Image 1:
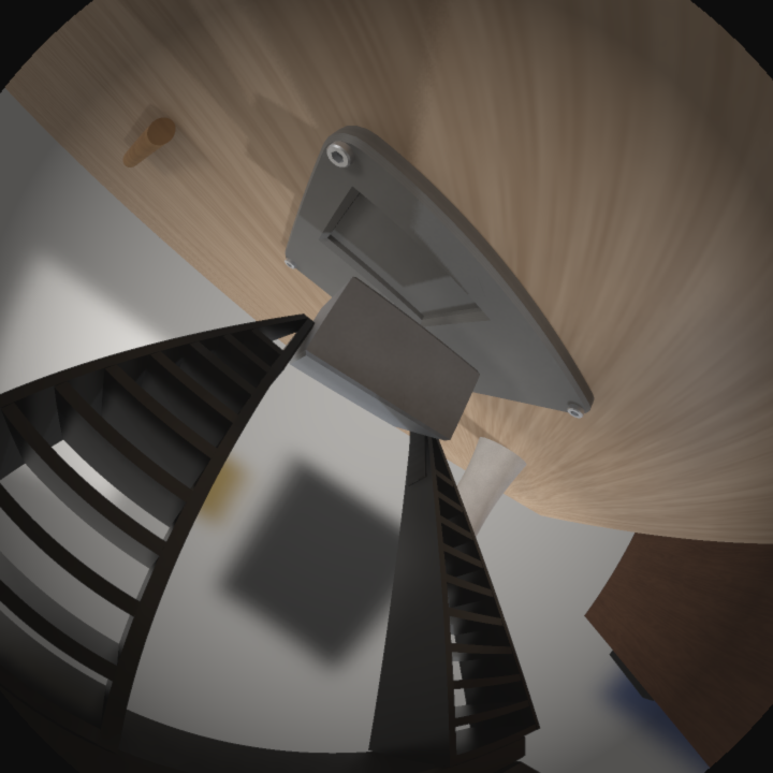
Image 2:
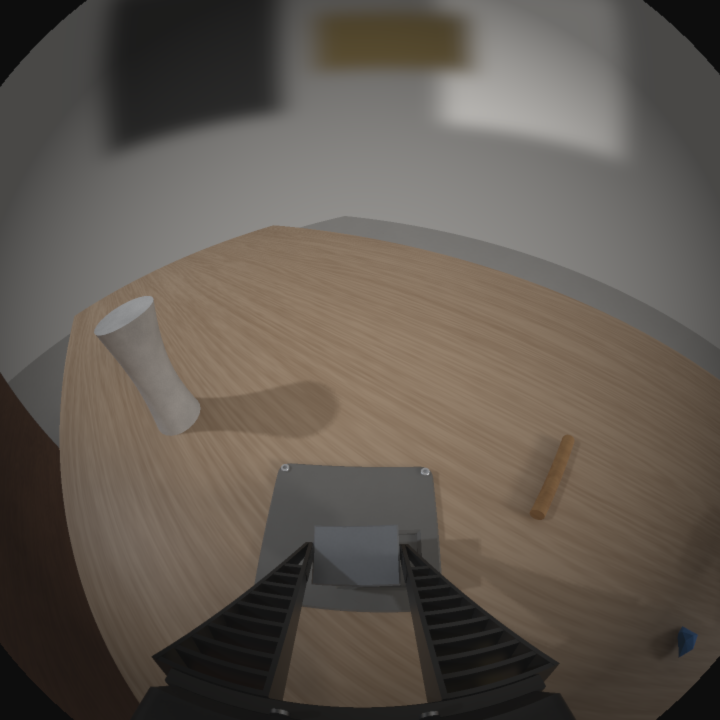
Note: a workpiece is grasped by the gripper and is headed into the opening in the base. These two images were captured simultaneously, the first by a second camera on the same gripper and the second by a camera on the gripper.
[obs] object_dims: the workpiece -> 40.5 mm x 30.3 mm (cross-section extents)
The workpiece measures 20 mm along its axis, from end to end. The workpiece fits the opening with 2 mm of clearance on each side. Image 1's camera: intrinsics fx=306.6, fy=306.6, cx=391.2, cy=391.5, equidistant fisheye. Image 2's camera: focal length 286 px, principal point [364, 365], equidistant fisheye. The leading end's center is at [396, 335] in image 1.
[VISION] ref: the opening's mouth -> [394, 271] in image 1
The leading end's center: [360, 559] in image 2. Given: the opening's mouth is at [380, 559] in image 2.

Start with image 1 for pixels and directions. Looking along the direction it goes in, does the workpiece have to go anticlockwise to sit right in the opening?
No
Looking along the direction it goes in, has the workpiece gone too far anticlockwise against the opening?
Yes
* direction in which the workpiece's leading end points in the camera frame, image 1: [0.46, -0.87, 0.20]
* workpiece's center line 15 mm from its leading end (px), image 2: [356, 556]
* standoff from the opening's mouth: 16 mm
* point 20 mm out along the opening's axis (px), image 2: [380, 552]
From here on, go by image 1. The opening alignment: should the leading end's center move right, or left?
left
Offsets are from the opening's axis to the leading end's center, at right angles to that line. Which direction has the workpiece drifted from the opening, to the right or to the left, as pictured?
It has drifted to the right.
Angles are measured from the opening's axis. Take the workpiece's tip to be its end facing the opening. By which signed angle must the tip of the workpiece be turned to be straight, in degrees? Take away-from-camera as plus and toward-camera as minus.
-4.6°
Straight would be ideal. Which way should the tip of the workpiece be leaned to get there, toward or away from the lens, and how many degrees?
Toward the lens, 4.6°
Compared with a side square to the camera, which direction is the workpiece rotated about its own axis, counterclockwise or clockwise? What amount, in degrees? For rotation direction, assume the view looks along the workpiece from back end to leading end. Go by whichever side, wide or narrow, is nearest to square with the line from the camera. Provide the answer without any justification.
18.8° clockwise
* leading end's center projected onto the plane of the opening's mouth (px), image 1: [425, 293]
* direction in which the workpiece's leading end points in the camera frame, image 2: [0.10, 0.70, 0.71]
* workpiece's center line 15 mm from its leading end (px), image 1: [370, 381]
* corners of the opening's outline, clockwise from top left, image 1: [356, 195], [481, 315], [419, 323], [323, 241]
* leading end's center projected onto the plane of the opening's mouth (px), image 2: [361, 564]
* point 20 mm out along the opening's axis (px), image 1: [354, 324]
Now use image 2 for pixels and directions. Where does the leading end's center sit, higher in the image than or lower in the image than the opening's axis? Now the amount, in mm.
3 mm lower
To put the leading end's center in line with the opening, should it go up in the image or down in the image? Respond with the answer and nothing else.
up
